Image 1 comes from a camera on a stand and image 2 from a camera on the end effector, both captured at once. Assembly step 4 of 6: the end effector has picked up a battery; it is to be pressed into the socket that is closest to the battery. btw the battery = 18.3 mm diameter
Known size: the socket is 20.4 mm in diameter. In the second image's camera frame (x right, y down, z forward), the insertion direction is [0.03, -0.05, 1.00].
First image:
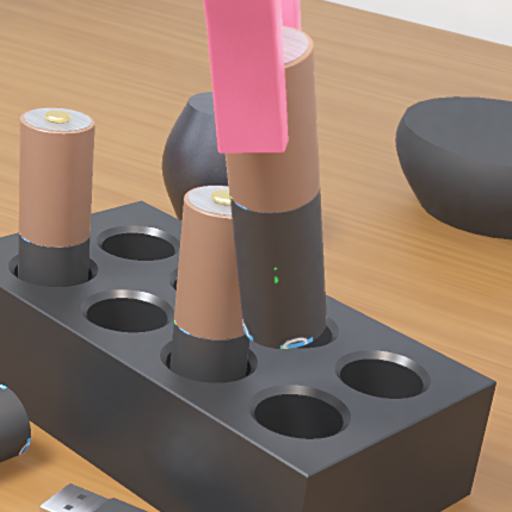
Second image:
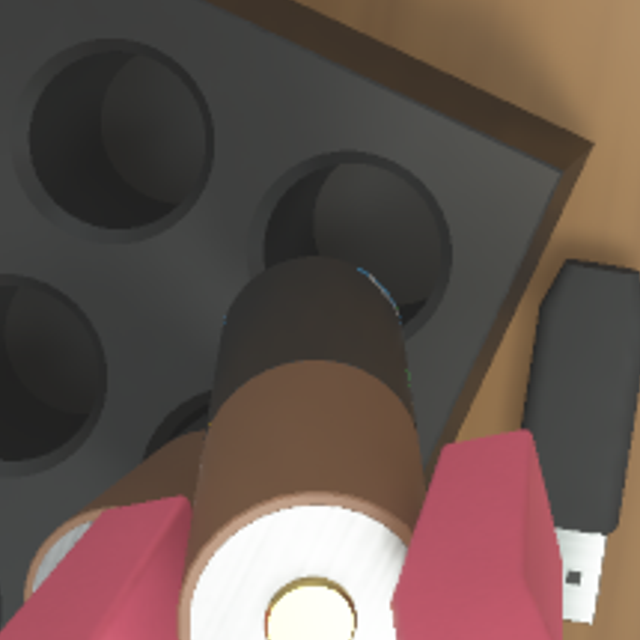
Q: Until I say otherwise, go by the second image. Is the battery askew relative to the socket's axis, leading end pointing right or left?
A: Left

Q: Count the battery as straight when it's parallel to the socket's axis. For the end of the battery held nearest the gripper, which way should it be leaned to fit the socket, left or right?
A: left

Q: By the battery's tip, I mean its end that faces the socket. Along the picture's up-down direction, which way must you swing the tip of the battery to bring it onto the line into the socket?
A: Downward

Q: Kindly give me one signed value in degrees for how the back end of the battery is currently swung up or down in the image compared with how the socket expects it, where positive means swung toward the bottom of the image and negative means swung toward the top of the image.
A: +6.2°

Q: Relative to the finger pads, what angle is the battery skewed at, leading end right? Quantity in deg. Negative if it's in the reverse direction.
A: -12.1

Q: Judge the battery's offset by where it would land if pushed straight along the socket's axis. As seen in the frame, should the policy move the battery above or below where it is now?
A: Above

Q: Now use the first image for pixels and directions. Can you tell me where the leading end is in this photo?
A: (285, 323)

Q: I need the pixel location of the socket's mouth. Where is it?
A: (299, 411)

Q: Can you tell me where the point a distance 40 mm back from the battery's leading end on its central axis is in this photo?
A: (272, 164)

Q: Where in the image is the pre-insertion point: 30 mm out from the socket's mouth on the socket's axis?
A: (317, 292)

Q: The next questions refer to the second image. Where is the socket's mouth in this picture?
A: (349, 254)

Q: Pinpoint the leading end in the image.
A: (312, 342)

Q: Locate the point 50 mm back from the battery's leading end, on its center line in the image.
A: (311, 534)

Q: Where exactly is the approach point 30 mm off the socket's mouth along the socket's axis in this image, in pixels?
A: (279, 300)

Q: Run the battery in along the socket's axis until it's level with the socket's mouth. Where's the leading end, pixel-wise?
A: (358, 305)

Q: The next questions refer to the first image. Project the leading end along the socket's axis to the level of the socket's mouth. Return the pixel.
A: (274, 406)

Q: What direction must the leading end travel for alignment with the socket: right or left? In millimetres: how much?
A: Right, 5.9 mm

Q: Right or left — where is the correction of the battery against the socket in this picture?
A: Right
